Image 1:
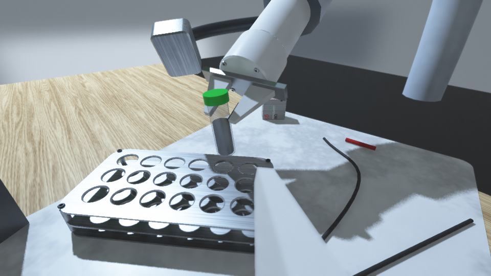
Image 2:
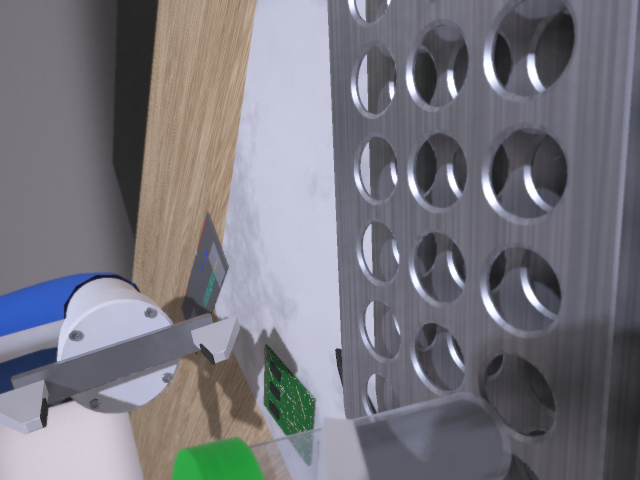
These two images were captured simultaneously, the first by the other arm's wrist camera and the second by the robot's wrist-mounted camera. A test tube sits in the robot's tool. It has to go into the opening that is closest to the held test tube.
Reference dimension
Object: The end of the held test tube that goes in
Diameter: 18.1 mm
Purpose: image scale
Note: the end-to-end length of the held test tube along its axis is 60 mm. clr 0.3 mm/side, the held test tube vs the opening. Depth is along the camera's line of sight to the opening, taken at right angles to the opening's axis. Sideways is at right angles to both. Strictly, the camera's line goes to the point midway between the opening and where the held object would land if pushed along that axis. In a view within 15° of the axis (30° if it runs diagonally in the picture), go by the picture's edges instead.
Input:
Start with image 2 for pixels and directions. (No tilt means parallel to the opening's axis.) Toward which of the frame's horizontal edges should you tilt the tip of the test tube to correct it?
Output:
Toward the top edge
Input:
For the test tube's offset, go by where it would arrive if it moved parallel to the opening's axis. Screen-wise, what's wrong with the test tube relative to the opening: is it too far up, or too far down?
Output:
It's too far down on the screen.
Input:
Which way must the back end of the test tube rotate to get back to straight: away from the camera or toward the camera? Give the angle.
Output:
Away from the camera, 5°
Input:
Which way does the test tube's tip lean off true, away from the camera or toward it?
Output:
Away
